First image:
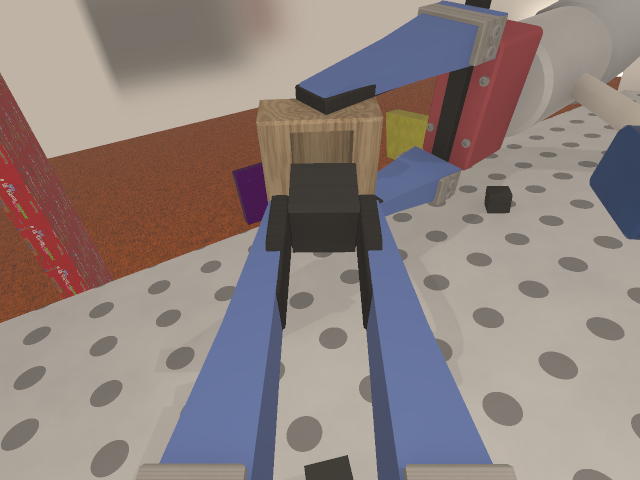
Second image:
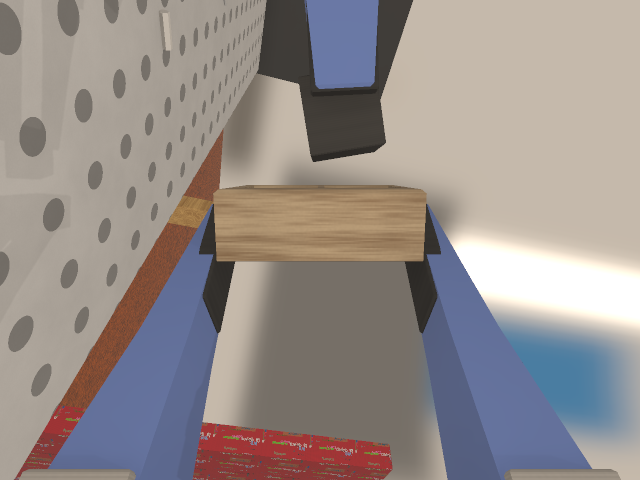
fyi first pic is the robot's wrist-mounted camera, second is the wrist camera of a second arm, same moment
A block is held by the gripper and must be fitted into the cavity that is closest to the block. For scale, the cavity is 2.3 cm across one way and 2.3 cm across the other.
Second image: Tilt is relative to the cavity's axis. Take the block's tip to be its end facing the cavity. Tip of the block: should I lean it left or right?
Left.

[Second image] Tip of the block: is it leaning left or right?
Right.

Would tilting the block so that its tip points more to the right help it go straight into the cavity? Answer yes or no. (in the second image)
no

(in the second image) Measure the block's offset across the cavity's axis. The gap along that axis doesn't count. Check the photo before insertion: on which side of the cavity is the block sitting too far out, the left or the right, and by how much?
The left, 4.6 mm

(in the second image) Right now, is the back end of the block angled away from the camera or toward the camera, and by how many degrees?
Away from the camera, 2 degrees

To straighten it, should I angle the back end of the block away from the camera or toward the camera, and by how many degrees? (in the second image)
Toward the camera, 2 degrees
